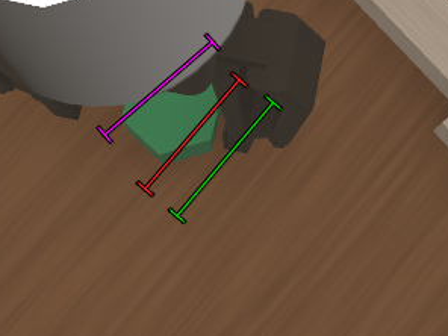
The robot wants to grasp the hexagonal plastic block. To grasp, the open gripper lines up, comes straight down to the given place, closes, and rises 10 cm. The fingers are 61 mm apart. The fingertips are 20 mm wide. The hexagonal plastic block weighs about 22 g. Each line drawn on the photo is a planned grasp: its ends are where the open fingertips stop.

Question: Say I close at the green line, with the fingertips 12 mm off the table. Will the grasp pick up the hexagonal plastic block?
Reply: No.
